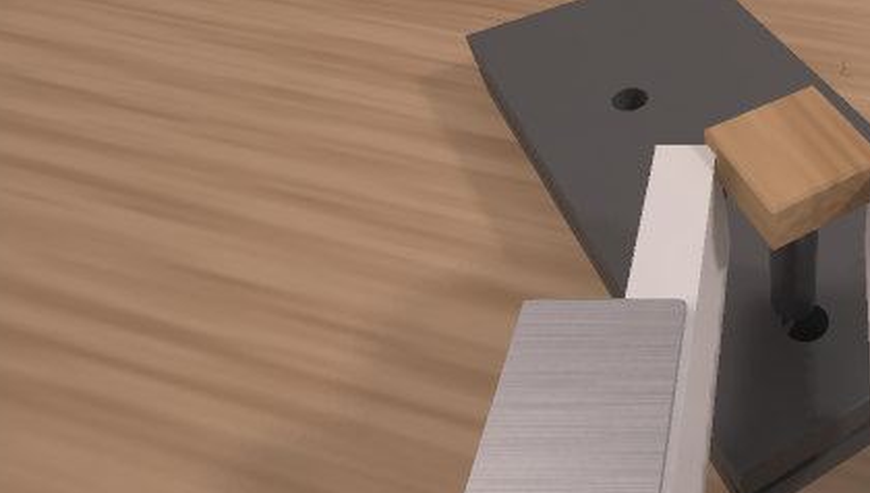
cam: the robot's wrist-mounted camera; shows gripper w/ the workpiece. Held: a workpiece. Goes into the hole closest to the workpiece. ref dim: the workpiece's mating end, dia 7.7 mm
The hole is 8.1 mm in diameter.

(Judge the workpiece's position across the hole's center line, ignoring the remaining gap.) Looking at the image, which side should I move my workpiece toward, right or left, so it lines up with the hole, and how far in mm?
Right, 2.0 mm
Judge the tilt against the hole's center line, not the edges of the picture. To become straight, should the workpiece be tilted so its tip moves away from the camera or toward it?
It should be tilted so its tip moves toward the camera.
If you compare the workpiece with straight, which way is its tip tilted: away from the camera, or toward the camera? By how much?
Away from the camera, 2 degrees
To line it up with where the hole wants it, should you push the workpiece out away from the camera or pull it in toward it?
Pull in
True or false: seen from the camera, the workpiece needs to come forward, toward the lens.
True
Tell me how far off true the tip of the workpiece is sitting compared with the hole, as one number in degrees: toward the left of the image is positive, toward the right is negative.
2°
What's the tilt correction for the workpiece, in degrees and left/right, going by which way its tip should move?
2° right
